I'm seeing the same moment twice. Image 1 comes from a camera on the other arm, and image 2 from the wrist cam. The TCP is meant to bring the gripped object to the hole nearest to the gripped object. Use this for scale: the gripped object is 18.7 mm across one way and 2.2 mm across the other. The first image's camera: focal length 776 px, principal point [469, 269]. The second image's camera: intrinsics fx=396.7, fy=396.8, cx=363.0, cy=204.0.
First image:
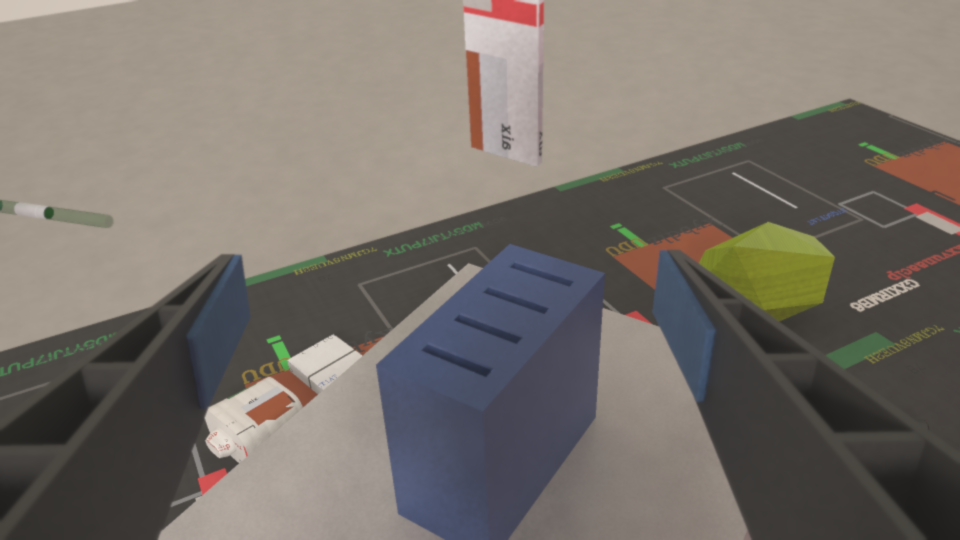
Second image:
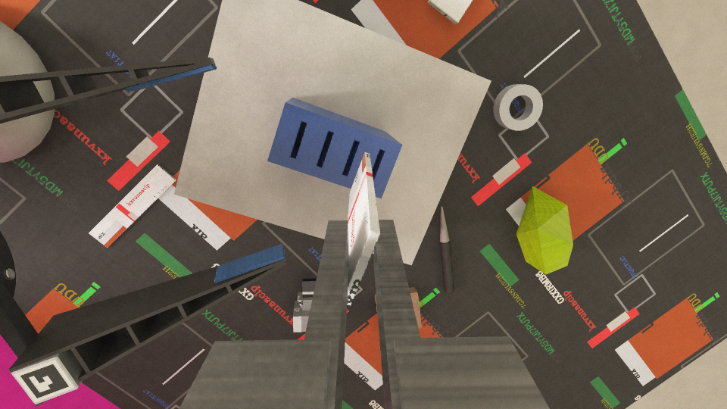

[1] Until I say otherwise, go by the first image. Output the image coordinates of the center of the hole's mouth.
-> [515, 299]
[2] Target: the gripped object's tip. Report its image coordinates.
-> [505, 155]
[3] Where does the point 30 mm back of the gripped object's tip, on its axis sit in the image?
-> [503, 36]
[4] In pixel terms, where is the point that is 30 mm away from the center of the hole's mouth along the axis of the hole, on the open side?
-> [514, 203]
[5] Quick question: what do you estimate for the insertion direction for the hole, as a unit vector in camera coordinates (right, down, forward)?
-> [0.05, 0.83, 0.56]
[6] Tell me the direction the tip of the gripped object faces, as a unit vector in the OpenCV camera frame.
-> [0.05, 0.77, 0.64]
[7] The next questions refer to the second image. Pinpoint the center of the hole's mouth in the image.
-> [351, 158]
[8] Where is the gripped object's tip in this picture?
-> [359, 173]
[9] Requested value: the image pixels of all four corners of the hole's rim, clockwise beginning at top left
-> [354, 140], [359, 142], [347, 176], [342, 174]
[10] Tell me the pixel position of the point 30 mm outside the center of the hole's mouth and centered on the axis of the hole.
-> [355, 171]
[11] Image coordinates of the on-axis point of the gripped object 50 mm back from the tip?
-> [359, 213]
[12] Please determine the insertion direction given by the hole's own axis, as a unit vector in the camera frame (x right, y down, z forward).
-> [-0.10, -0.30, 0.95]
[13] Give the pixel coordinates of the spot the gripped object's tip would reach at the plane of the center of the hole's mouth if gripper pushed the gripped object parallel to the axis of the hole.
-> [351, 154]
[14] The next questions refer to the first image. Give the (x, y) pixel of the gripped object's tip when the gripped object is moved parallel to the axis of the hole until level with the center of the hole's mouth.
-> [508, 297]
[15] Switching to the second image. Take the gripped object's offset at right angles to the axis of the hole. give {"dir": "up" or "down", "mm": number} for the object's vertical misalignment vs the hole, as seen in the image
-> {"dir": "up", "mm": 1.9}
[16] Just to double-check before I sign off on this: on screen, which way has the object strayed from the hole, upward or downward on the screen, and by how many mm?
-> Upward, 1.9 mm
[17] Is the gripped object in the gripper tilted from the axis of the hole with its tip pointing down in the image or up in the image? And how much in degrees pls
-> up, 1.0°
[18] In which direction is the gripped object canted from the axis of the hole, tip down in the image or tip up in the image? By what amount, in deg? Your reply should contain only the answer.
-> up, 1.0°
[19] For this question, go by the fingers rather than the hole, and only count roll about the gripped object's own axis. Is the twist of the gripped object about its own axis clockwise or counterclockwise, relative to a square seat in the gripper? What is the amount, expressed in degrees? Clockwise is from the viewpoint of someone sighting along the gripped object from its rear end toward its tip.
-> clockwise, 20.7°
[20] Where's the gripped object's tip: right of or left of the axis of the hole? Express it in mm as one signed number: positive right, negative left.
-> 0.5
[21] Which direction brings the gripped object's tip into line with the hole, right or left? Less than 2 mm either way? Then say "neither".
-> neither
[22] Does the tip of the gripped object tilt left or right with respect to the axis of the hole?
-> right
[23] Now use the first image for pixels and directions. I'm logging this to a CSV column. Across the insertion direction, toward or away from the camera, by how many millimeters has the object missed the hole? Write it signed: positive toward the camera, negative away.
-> -0.9
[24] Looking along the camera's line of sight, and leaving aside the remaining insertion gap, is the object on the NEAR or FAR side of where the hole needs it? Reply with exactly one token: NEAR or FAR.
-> FAR
